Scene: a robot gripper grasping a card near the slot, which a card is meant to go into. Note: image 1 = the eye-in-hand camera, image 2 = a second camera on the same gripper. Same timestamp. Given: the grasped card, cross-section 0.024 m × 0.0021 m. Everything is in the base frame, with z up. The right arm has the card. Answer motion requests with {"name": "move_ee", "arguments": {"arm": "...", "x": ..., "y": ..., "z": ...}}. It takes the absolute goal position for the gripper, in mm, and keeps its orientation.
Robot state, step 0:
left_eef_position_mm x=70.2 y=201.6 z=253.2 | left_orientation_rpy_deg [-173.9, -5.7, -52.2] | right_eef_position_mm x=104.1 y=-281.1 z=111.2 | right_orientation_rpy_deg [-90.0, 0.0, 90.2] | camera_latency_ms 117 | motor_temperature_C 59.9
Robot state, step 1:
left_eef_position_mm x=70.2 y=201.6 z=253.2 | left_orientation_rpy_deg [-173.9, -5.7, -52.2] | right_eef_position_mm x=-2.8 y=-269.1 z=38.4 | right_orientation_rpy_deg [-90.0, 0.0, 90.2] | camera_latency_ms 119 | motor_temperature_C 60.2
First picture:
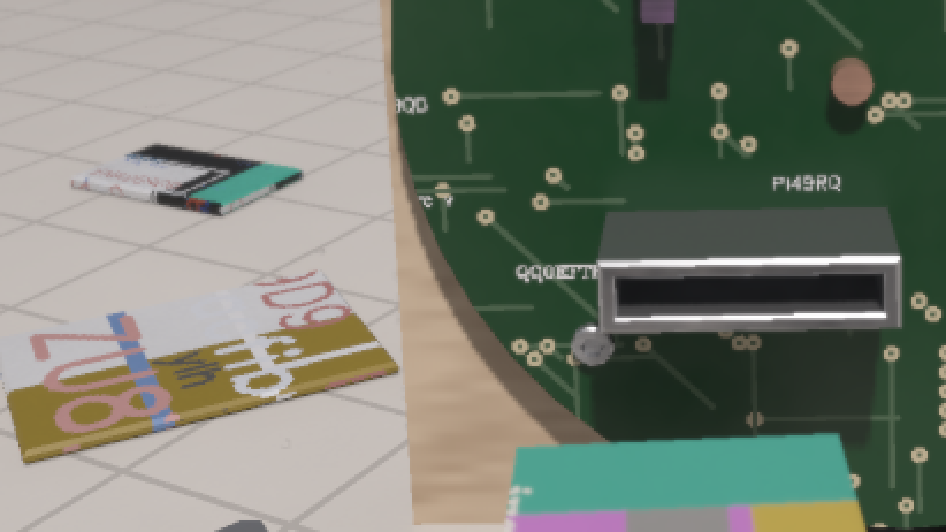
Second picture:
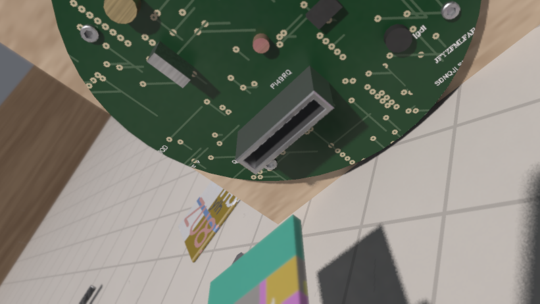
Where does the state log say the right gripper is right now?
x=-2.8 y=-269.1 z=38.4
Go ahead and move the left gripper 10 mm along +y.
{"name": "move_ee", "arguments": {"arm": "left", "x": 70.2, "y": 211.6, "z": 253.2}}
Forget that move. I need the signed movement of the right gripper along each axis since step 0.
x=-106.9 y=12.0 z=-72.8
